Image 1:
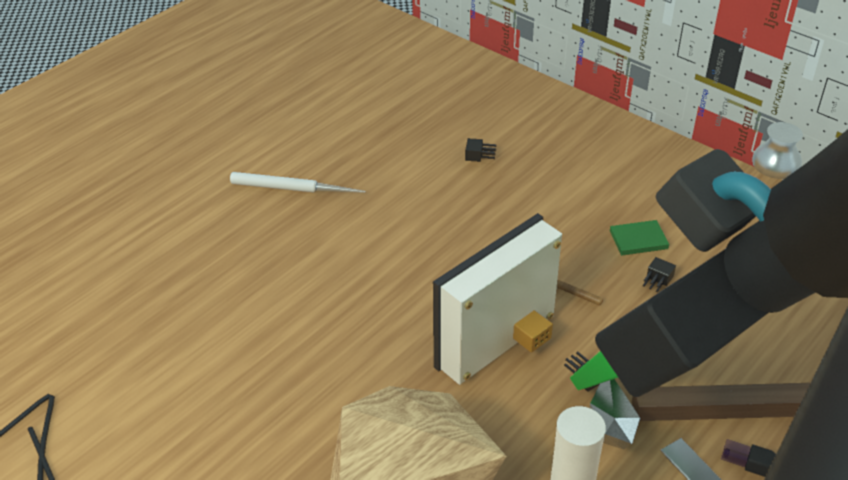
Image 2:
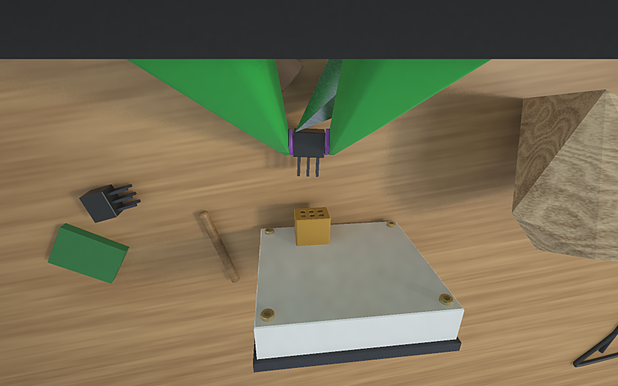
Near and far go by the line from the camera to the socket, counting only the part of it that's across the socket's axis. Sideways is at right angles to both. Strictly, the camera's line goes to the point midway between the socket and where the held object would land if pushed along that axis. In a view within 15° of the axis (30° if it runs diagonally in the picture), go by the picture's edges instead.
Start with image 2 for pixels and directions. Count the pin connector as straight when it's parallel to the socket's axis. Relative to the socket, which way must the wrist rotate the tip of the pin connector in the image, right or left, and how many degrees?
Right, 2 degrees
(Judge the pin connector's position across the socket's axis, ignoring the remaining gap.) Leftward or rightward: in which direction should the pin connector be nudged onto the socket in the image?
Rightward
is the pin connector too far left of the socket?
yes
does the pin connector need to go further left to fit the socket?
no
